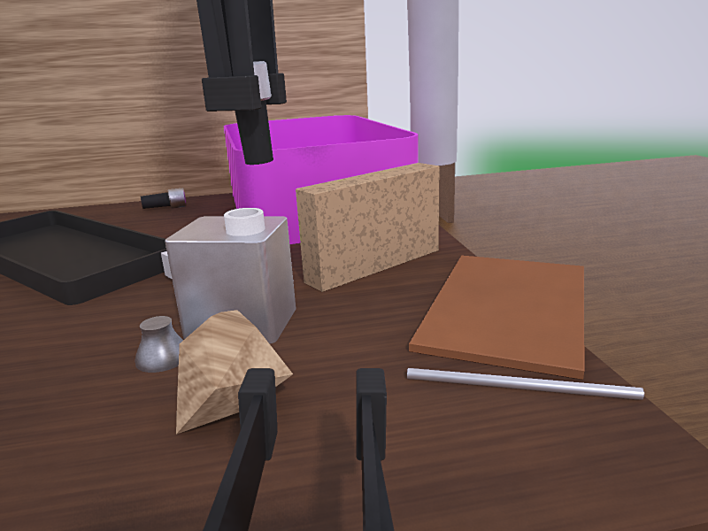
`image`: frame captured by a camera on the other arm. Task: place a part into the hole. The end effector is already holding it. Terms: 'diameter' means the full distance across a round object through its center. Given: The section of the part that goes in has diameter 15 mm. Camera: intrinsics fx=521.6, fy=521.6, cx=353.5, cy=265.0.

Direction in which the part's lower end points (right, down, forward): [0.09, 0.91, 0.40]
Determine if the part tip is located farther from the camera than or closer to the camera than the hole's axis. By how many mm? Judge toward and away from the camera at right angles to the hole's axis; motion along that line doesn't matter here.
Closer, 16.4 mm
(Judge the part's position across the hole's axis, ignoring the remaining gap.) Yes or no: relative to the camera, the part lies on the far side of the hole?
No
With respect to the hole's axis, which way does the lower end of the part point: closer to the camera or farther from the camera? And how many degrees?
Farther, 2 deg
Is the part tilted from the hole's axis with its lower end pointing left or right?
Right
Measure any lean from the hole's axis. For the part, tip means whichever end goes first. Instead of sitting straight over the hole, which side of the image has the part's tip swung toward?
Right
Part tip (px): (259, 161)
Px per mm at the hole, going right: 1.9
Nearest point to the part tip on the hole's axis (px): (236, 158)
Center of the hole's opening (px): (243, 212)
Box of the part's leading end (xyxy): [245, 158, 273, 164]
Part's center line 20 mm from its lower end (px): (252, 120)
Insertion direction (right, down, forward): [0.05, 0.93, 0.36]
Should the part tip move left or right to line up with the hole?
Left
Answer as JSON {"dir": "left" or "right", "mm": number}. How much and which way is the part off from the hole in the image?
{"dir": "right", "mm": 11.2}
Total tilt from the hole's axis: 3 deg
